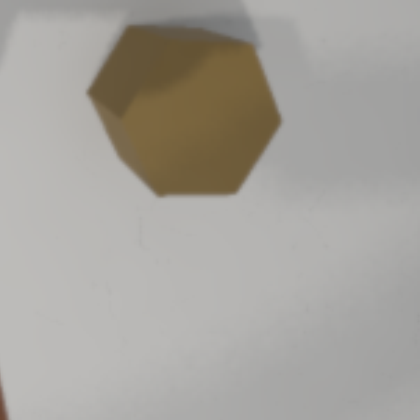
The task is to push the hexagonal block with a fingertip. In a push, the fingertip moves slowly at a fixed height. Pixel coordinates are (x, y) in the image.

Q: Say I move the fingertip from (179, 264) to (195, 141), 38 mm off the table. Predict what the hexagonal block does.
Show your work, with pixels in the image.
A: In the image, it goes mostly up.
The center of mass is at (181, 105). Projected to the push's height, it's at (200, 117).
The push's line passes through the center of mass.
Pushing up, through the center of mass, slides it with almost no turn.
Answer: It slides along with almost no turn.
